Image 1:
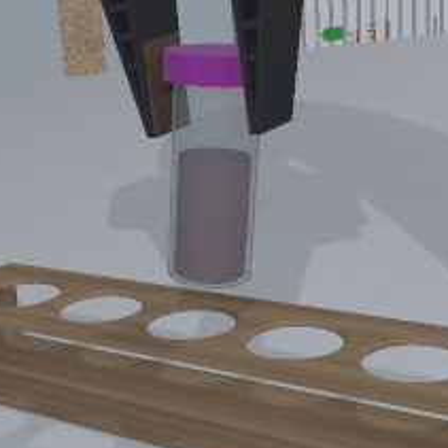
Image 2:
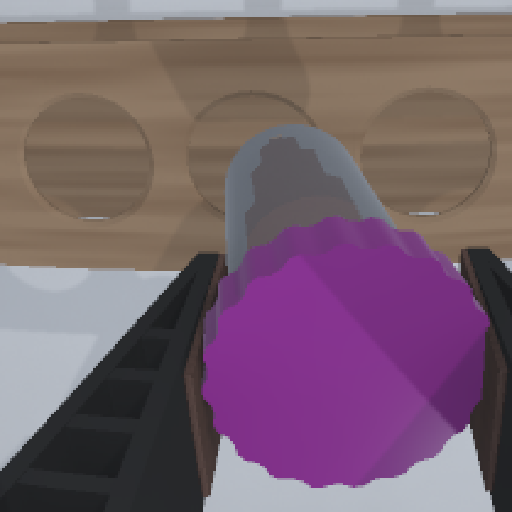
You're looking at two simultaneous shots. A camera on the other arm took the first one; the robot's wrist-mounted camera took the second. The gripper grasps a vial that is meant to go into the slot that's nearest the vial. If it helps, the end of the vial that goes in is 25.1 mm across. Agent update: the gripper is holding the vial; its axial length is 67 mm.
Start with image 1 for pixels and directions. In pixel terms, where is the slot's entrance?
[190, 321]

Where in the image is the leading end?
[209, 276]

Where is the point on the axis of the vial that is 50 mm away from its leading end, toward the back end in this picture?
[216, 110]

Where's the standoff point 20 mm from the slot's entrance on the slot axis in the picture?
[186, 260]

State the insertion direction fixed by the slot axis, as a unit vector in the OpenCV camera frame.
[0.11, 0.94, 0.33]

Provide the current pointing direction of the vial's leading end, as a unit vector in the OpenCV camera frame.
[0.00, 0.94, 0.35]

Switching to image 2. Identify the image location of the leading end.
[291, 187]

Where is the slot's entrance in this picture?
[253, 161]

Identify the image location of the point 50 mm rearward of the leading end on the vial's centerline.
[329, 307]

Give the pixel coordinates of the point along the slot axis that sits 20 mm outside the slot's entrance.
[248, 197]

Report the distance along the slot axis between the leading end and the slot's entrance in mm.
16 mm

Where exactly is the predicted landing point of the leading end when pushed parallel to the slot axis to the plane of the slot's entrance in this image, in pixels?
[292, 160]

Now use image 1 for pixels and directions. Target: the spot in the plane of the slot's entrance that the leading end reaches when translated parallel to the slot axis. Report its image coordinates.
[212, 324]

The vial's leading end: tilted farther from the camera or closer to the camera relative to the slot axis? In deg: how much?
Farther, 0.5°

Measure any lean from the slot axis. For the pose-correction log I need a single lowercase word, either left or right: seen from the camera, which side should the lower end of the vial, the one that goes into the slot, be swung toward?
right

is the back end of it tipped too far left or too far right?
right

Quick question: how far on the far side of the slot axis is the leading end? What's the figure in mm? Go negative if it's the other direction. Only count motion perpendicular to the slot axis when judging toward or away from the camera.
-4

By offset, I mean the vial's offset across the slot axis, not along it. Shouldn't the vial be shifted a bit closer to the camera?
No
